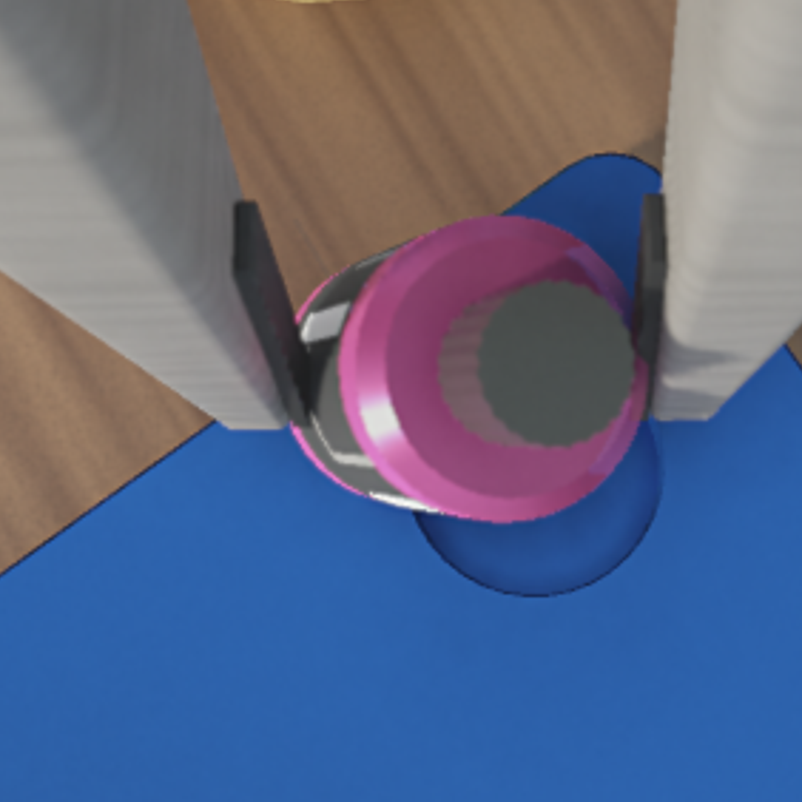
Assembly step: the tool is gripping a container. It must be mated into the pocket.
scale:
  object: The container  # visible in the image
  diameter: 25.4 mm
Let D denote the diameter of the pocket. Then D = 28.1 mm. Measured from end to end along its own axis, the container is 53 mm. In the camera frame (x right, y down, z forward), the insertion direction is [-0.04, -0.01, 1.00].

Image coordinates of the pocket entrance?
(534, 466)

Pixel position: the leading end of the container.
(400, 379)

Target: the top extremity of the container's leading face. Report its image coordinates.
(402, 276)

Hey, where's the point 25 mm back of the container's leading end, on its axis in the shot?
(462, 373)

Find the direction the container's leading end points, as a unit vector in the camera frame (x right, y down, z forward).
[-0.33, -0.08, 0.94]

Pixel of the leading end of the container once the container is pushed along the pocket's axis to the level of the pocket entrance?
(404, 384)

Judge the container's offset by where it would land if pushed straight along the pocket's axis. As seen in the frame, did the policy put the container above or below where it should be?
Above

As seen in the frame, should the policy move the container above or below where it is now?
Below

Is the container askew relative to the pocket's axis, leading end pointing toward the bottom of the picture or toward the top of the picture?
Up

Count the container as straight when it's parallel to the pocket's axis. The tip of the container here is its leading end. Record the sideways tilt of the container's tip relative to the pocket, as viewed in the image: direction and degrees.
Left, 17°
